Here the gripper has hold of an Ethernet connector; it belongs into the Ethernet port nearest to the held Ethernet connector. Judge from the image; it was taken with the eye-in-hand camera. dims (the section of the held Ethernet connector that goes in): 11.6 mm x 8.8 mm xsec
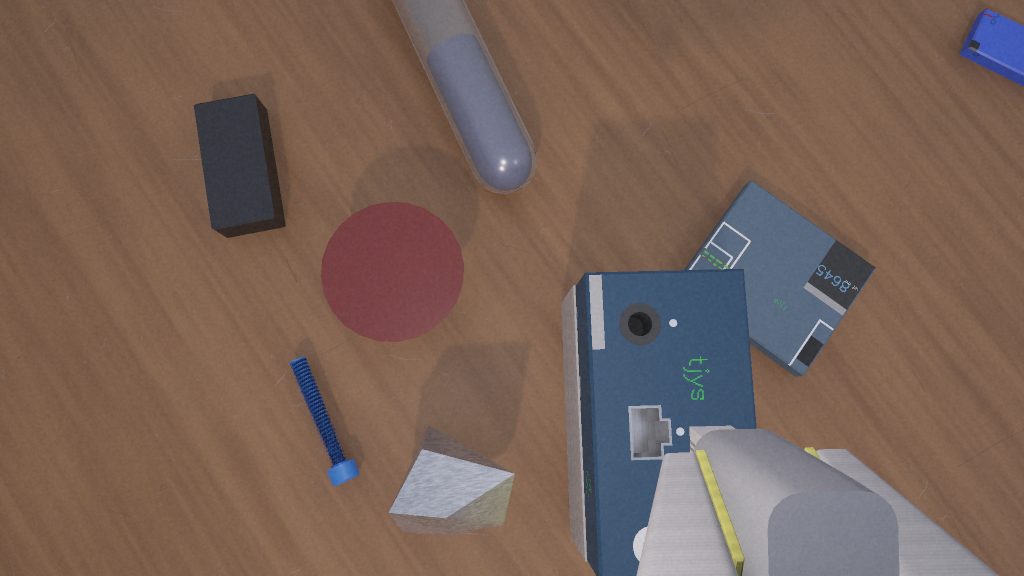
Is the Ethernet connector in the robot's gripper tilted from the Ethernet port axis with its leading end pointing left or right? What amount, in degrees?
Right, 2°
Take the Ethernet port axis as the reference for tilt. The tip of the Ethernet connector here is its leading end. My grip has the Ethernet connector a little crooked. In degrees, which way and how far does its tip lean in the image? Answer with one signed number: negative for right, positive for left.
-2°
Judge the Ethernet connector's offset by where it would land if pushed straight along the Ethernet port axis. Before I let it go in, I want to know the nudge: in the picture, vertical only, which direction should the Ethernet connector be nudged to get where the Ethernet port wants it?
Up
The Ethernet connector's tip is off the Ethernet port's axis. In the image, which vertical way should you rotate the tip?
Down
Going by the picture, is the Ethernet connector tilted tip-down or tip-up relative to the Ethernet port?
tip-up
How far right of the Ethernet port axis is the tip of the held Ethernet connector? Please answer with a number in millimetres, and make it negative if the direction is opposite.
-3.3
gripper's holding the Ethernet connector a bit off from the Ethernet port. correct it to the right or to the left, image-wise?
to the right
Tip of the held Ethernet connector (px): (710, 462)
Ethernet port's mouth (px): (646, 432)
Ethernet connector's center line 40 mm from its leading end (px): (812, 557)
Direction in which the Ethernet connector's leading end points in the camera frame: [0.01, 0.00, 1.00]
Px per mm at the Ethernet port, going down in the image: 4.1
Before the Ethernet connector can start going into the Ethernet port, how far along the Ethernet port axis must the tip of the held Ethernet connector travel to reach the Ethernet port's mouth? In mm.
Unclear when looking along the axis: roughly 59 to 79 mm. A look from the side would help.
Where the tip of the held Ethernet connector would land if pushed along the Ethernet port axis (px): (633, 440)
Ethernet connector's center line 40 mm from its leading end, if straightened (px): (825, 493)
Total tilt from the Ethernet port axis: 10°
